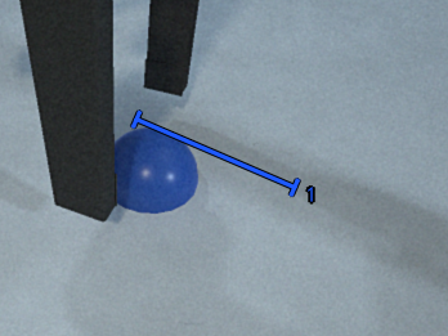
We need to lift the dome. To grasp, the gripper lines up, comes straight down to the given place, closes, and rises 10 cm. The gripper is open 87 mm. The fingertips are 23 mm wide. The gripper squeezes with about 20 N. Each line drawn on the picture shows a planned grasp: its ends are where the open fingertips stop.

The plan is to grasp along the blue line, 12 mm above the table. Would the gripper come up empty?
Yes.
